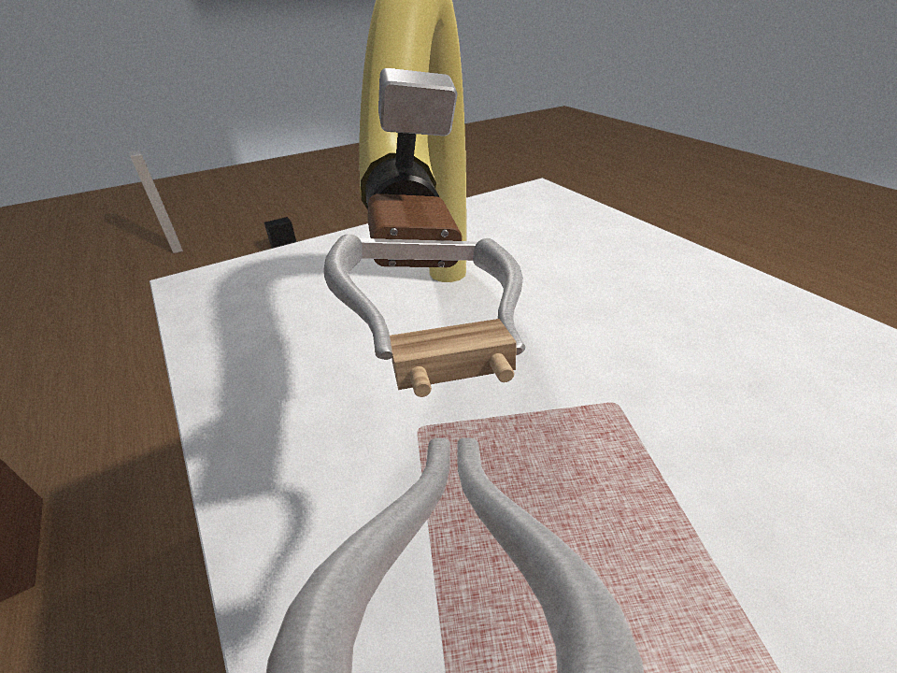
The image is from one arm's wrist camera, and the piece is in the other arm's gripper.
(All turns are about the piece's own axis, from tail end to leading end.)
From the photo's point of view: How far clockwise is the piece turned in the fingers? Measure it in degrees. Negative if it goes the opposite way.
-8.4
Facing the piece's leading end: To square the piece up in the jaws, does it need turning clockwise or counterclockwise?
clockwise
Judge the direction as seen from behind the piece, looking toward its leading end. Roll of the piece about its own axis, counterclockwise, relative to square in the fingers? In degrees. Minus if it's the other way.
-8.4
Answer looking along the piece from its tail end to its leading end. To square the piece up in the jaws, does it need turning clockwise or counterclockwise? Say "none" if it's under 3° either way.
counterclockwise
